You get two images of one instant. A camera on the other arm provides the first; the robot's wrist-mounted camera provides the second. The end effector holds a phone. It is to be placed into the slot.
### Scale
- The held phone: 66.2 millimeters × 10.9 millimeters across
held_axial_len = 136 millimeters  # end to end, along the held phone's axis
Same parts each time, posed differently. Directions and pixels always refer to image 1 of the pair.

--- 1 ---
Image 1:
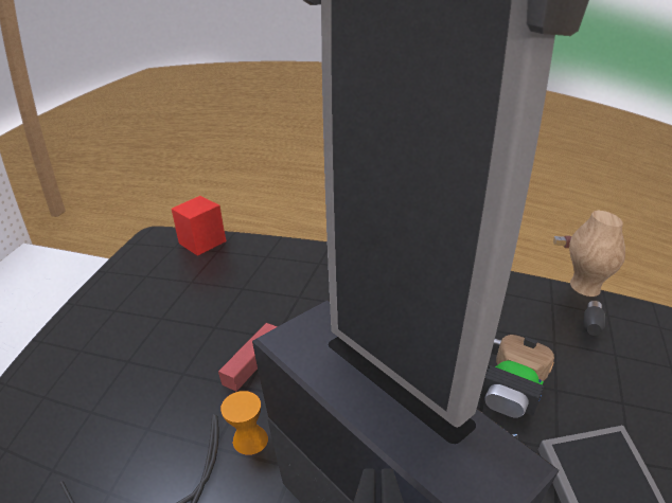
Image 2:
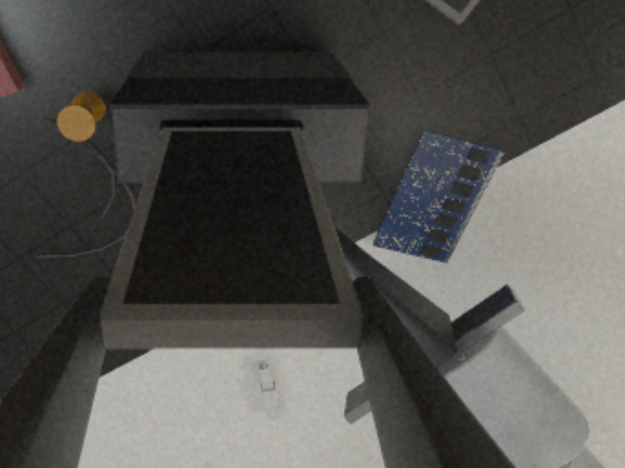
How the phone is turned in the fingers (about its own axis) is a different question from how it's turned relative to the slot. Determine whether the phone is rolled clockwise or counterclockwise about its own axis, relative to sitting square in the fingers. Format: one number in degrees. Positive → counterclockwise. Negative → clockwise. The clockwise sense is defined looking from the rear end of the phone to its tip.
0
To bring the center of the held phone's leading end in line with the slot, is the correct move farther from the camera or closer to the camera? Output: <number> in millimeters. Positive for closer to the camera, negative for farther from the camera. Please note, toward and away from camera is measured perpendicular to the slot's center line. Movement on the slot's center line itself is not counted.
0.0
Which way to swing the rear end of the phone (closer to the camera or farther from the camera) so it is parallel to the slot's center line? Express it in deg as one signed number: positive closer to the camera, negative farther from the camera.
0
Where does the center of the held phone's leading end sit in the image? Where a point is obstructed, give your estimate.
(398, 369)
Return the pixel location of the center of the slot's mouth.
(397, 381)

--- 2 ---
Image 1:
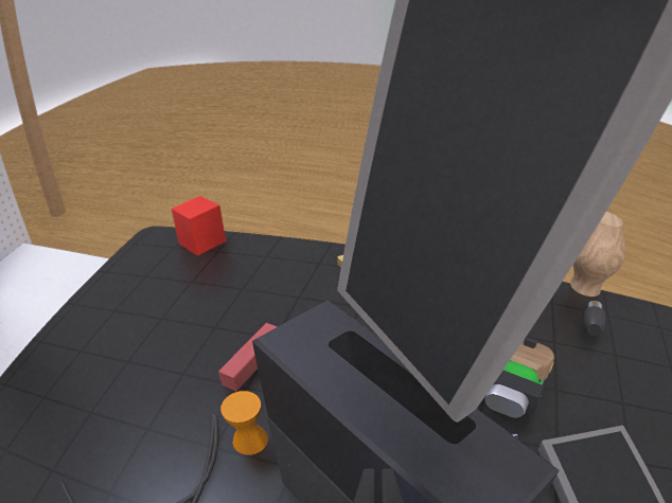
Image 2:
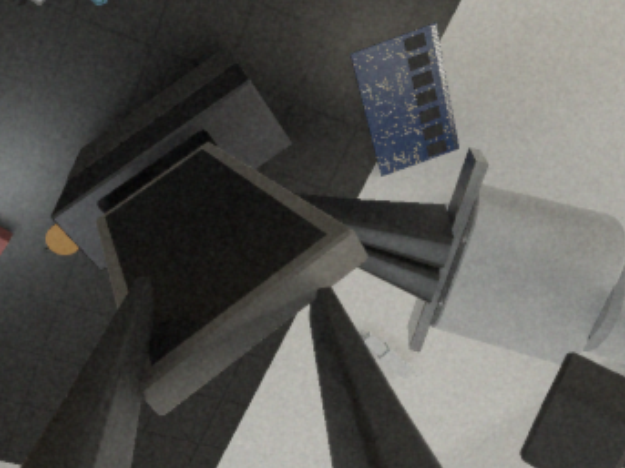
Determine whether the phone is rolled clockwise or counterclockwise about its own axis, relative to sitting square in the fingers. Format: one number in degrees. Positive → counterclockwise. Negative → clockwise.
32
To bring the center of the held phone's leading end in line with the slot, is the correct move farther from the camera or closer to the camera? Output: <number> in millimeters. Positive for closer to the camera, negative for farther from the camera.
-1.1
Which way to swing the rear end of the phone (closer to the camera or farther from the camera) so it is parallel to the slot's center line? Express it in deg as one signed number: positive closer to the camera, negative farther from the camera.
-10
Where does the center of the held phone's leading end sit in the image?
(403, 346)
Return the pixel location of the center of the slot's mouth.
(397, 381)
